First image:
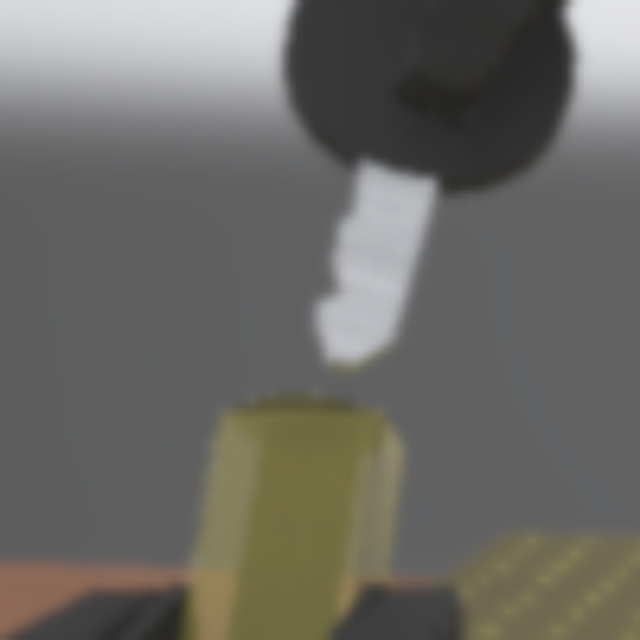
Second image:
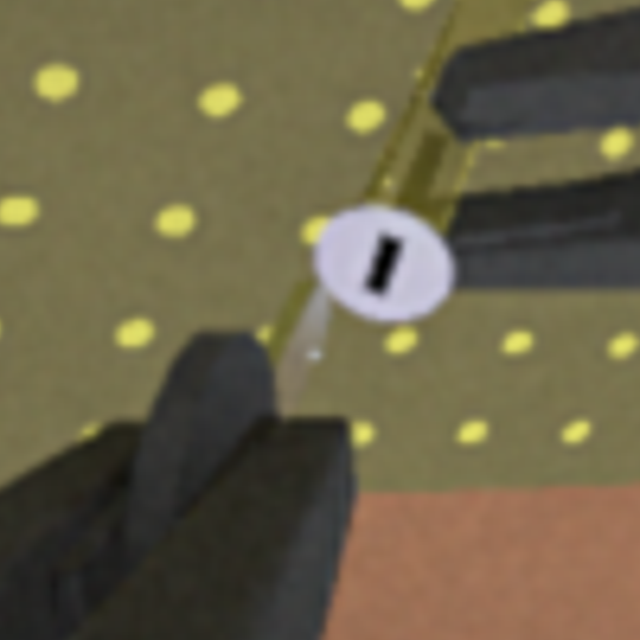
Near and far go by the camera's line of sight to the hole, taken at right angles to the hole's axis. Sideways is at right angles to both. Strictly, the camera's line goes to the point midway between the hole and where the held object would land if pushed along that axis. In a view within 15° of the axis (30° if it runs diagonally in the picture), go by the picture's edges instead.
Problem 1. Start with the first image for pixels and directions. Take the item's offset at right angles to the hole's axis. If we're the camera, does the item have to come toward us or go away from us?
toward us
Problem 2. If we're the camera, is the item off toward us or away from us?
away from us
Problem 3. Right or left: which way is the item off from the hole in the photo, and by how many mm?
Right, 1.3 mm
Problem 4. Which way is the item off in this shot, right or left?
It's off to the right.
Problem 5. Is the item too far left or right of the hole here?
right
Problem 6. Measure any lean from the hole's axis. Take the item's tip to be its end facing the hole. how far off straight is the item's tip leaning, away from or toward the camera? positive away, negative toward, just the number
+3°
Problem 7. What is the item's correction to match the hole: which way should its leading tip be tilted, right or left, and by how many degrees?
Right, 7 degrees
